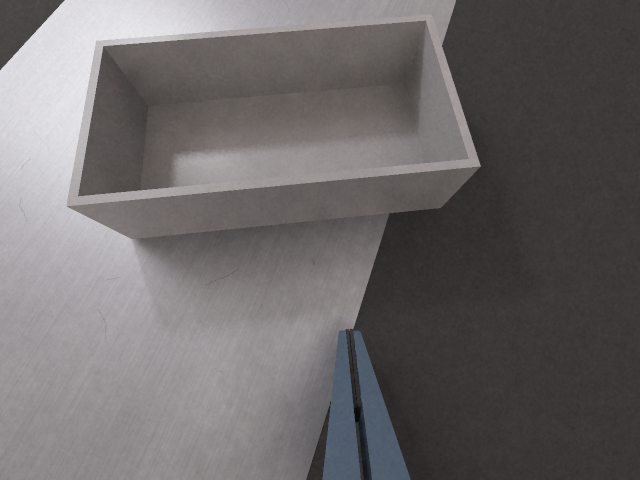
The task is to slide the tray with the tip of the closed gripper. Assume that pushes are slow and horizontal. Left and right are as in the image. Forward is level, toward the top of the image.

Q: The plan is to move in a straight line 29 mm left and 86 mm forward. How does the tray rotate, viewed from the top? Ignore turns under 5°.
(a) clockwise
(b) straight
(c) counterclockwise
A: b

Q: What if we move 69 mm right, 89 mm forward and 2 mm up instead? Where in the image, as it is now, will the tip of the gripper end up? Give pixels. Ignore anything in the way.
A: (472, 163)

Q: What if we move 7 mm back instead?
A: (349, 353)

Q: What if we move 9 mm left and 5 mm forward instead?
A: (327, 325)
